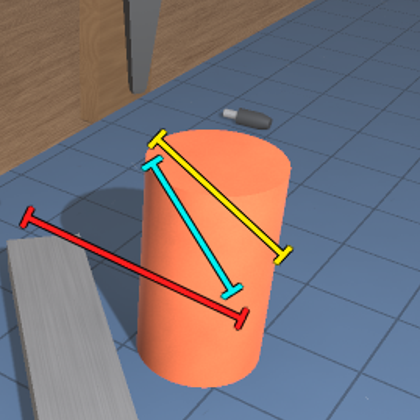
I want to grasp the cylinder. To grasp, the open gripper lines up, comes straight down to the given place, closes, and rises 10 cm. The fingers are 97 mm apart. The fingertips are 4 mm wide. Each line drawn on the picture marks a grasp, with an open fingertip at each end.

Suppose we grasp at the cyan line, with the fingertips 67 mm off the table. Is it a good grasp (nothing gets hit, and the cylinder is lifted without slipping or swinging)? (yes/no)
yes
